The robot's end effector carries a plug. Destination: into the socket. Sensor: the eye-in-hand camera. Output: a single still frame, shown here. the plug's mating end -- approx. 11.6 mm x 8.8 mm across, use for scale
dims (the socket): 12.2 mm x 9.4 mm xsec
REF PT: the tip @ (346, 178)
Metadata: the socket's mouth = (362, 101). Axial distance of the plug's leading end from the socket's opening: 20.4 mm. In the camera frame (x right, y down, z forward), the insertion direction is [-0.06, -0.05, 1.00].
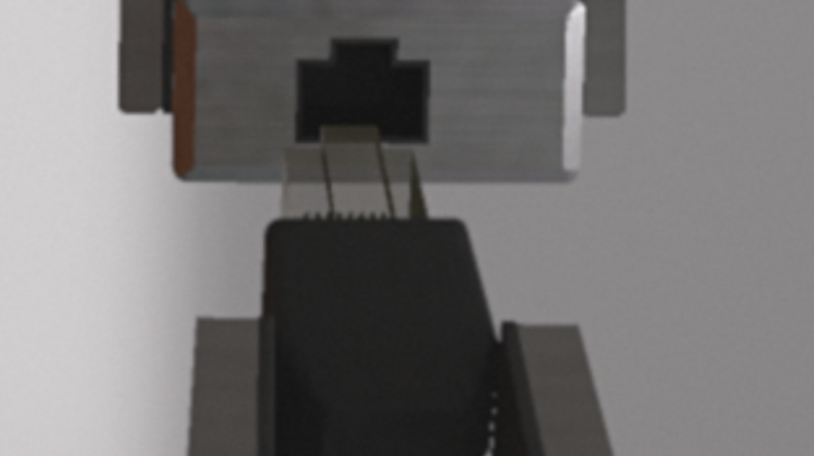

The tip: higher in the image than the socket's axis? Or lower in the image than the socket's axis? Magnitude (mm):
Lower, 2.4 mm
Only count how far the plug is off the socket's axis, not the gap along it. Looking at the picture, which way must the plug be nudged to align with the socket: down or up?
Up
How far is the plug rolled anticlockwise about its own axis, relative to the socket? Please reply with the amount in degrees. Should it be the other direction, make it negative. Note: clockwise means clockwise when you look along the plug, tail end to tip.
0
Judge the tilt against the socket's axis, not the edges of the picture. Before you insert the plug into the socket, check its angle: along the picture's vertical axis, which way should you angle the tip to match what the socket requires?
Down
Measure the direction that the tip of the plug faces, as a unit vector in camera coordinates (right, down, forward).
[-0.06, -0.34, 0.94]
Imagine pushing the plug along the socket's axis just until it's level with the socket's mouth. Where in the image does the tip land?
(327, 125)
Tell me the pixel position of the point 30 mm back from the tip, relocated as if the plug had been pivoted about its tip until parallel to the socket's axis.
(384, 285)
